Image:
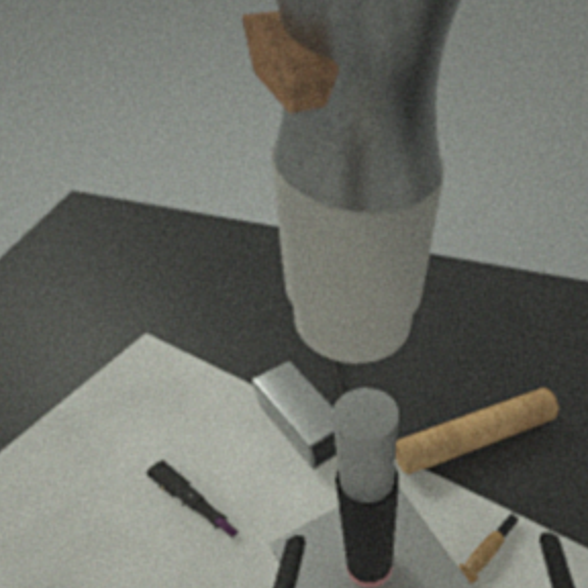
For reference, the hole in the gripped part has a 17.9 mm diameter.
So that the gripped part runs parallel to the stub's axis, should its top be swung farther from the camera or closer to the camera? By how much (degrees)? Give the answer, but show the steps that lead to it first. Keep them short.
If it were straight, the gripped part would be seen about 48° from end-on
It's seen about 45° from end-on
Its top leans 48 - 45 = 3° closer to the camera, so its bottom points farther from the camera
Answer: 3° farther

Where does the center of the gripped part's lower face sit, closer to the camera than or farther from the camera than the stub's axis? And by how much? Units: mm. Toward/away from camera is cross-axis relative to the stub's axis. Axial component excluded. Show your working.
Bottom at (353, 319), stub at (365, 413)
Gap along the axis ≈ 25.9 mm
Pushed straight on, it lands at (357, 394)
Its miss has a component of 19.0 px farther from the camera
Scale that way ≈ 2.99 px/mm
Offset = 19.0 / 2.99 = 6.4 mm
Answer: 6.4 mm farther

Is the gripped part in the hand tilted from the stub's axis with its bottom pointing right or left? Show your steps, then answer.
Bottom at (353, 319)
50 mm back along its center line: (364, 48)
If it were straight, that would be at (339, 36)
The difference has a component of 23.8 px right
At about 7.42 px/mm, that's 23.8 / 7.42 = 3.2 mm
Its top leans asin(3.2 / 50) = 4° that way, so its bottom points left
Answer: Left

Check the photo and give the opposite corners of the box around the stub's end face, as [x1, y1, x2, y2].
[332, 388, 398, 440]

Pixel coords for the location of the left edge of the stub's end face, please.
(332, 414)
